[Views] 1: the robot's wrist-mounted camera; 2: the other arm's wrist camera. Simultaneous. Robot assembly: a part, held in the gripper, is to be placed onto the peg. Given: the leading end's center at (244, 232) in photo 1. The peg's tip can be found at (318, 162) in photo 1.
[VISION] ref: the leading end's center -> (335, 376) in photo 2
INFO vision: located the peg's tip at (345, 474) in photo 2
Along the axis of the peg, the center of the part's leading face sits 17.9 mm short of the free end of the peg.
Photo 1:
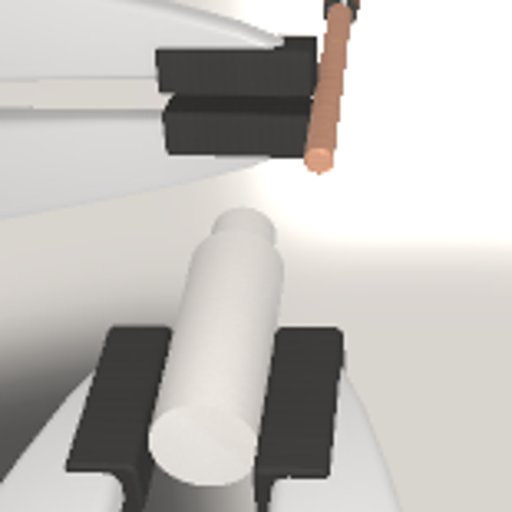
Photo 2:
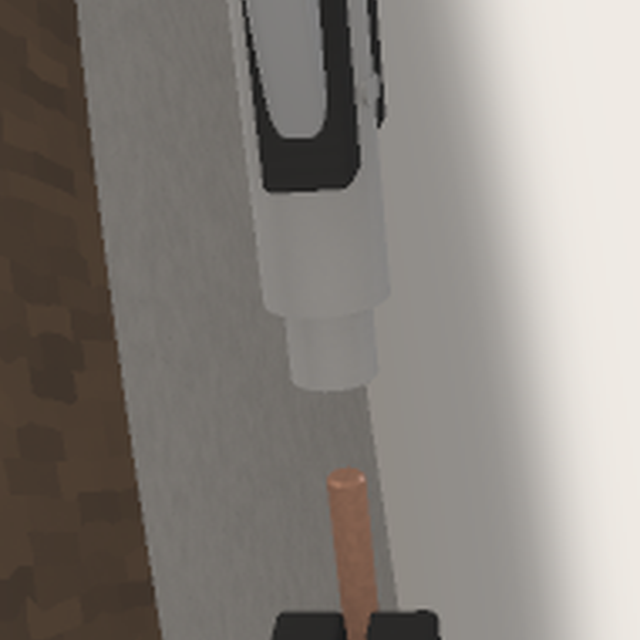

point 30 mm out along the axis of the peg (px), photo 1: (303, 269)
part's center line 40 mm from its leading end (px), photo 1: (211, 407)
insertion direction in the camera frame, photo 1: [0.11, -0.67, 0.73]
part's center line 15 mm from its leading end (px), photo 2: (322, 249)
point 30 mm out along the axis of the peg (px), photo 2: (322, 247)
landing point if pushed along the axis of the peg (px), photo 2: (349, 514)
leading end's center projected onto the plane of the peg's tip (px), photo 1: (257, 172)

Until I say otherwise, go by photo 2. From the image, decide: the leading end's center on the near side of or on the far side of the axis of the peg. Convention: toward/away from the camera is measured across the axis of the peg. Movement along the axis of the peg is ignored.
near side

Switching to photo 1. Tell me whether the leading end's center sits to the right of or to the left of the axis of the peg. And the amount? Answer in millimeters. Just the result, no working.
left, 9 mm

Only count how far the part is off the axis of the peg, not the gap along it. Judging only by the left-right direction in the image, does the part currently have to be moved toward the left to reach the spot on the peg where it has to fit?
No
